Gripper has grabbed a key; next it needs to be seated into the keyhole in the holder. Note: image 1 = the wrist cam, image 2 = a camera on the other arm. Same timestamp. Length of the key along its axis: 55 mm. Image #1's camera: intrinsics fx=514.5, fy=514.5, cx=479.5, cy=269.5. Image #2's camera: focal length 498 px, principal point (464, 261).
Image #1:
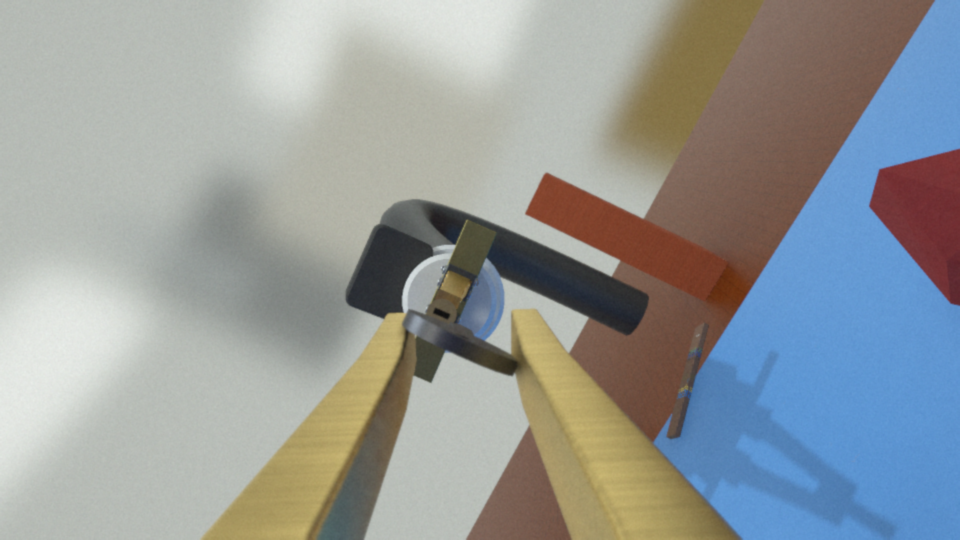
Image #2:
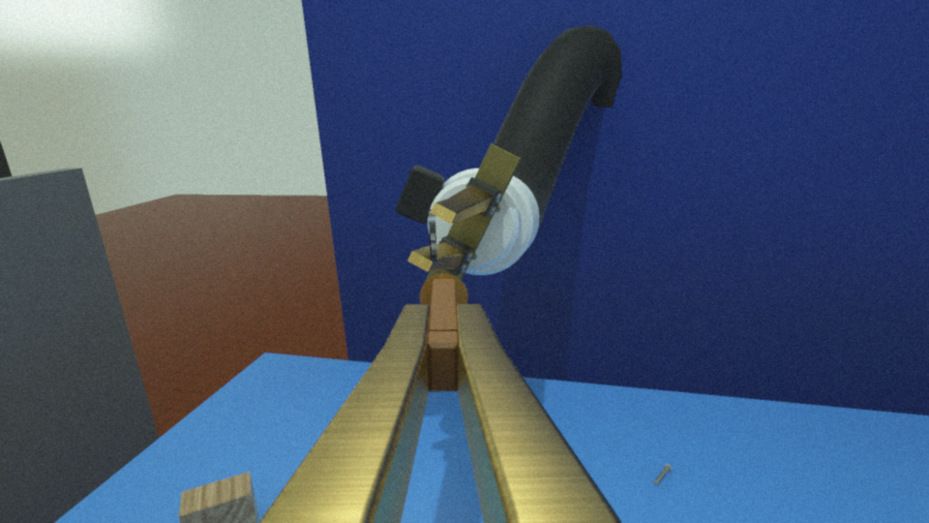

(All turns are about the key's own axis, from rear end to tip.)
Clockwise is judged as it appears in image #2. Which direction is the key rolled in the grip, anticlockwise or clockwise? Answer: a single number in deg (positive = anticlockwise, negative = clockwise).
+27
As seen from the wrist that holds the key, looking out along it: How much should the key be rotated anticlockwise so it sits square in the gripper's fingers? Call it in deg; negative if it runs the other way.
+27
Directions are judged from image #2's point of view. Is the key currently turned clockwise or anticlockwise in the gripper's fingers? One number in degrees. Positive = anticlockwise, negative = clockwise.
+27
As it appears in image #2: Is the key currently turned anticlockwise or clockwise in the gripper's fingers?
anticlockwise
